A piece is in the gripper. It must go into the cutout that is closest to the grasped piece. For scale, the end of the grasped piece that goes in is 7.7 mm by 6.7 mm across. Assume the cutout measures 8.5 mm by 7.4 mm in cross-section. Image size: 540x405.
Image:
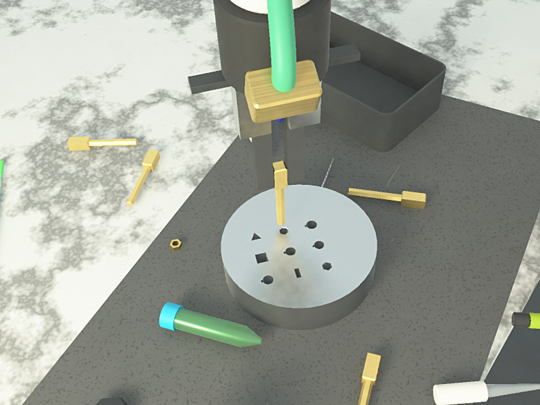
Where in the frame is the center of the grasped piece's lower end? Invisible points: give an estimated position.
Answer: (281, 222)
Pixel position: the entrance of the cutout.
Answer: (283, 230)
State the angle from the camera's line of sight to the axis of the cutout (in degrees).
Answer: 39°
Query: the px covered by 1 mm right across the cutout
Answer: 1.1
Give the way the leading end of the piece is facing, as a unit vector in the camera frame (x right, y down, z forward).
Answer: [0.04, 0.63, 0.78]
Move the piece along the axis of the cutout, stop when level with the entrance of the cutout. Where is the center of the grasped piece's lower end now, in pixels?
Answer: (281, 227)
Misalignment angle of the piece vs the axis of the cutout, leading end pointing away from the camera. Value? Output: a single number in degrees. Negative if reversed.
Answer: +2
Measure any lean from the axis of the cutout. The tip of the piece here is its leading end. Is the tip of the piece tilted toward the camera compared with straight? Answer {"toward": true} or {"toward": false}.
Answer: {"toward": false}
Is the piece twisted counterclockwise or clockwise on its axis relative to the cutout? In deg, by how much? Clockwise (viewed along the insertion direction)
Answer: Can't tell exactly from this view: probably between 17° clockwise and 18° counterclockwise. A closer look or another angle would help.
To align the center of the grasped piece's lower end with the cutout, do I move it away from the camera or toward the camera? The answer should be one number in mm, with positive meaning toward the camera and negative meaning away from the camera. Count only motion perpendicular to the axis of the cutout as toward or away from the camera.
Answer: +4
